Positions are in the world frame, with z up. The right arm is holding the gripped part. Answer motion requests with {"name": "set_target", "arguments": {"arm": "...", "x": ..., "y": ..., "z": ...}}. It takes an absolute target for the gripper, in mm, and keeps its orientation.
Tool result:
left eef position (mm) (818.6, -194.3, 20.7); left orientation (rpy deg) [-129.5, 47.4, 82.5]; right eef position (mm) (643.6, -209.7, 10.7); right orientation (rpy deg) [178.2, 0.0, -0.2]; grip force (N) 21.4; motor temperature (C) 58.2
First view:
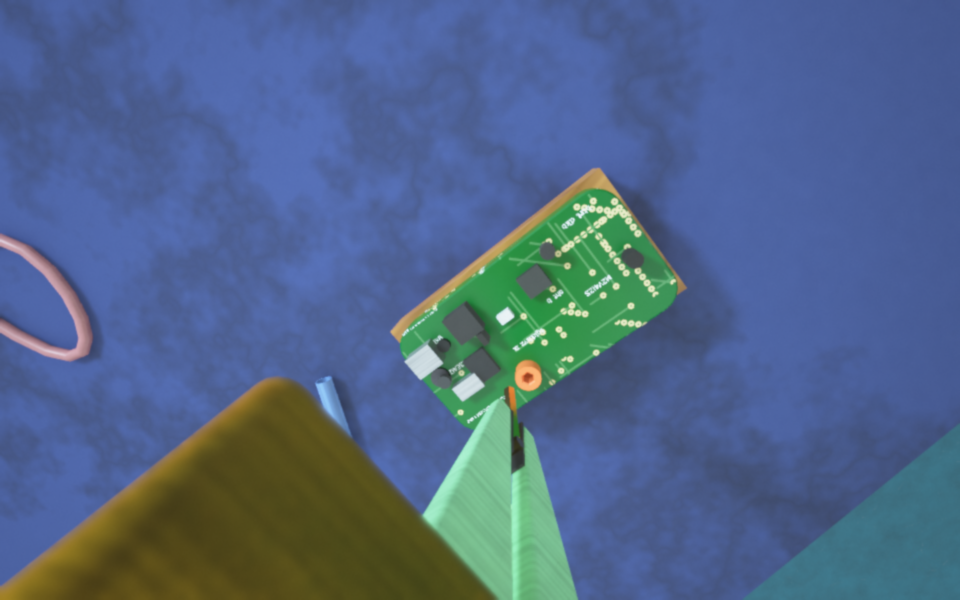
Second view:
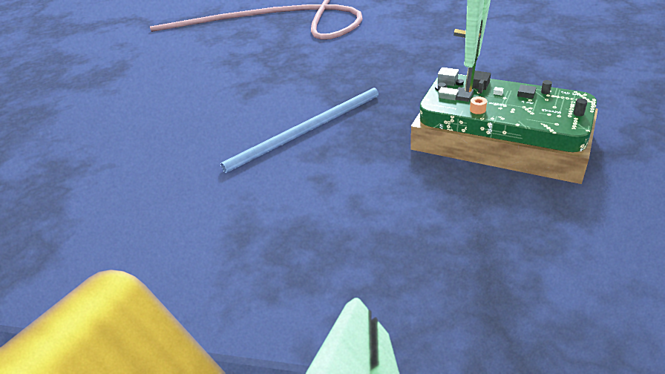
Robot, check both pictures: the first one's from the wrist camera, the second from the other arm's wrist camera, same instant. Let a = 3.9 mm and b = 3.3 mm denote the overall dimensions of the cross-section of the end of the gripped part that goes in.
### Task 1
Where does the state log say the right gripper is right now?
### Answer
(643.6, -209.7, 10.7)
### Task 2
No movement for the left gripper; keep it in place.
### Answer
{"name": "set_target", "arguments": {"arm": "left", "x": 818.6, "y": -194.3, "z": 20.7}}
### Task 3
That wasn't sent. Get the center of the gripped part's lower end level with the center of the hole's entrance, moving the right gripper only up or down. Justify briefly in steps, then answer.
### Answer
Now at (643.6, -209.7, 10.7)
Move by (0.0, 0.0, -4.1)
x: 643.6 + 0.0 = 643.6
y: -209.7 + 0.0 = -209.7
z: 10.7 - 4.1 = 6.6
=> {"name": "set_target", "arguments": {"arm": "right", "x": 643.6, "y": -209.7, "z": 6.6}}
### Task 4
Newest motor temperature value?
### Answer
58.2 C
